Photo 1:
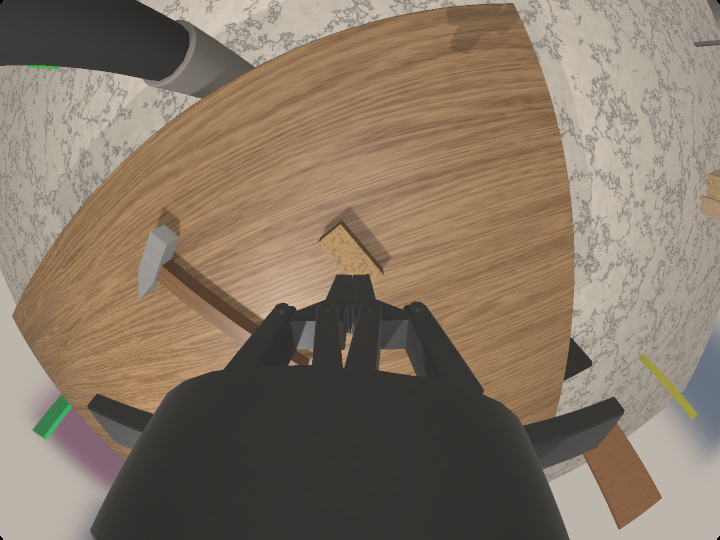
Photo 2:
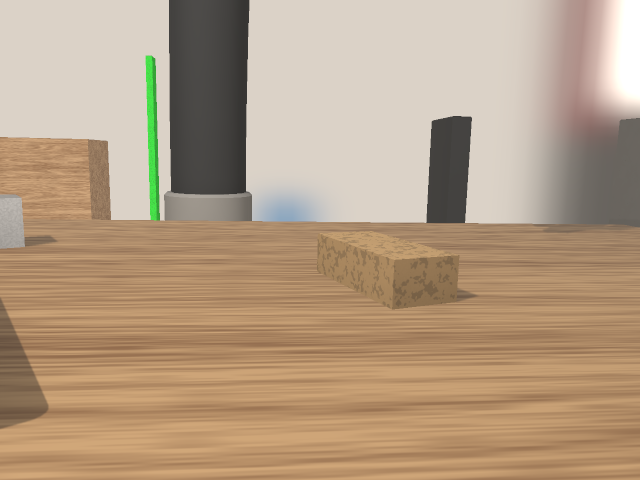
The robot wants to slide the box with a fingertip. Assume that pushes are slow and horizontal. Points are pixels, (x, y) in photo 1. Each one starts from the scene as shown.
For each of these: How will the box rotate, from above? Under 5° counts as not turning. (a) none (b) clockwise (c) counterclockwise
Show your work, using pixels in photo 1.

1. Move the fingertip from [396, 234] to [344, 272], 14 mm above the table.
Center of mass: [351, 256]
Looking along the push, its line passes 9 mm left of the center of mass.
Pushing on the left turns it clockwise.
Answer: b

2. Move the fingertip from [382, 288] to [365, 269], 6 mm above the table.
Center of mass: [351, 256]
Looking along the push, its line passes 1 mm right of the center of mass.
That leaves almost no lever to turn it.
Answer: a

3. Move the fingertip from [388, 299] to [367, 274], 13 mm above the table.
Center of mass: [351, 256]
The line of the push goes through the center of mass.
That leaves almost no lever to turn it.
Answer: a

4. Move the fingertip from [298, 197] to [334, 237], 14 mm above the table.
Center of mass: [351, 256]
The line of the push goes through the center of mass.
That leaves almost no lever to turn it.
Answer: a

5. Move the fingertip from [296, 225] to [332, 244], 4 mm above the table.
Center of mass: [351, 256]
The line of the push goes through the center of mass.
That leaves almost no lever to turn it.
Answer: a
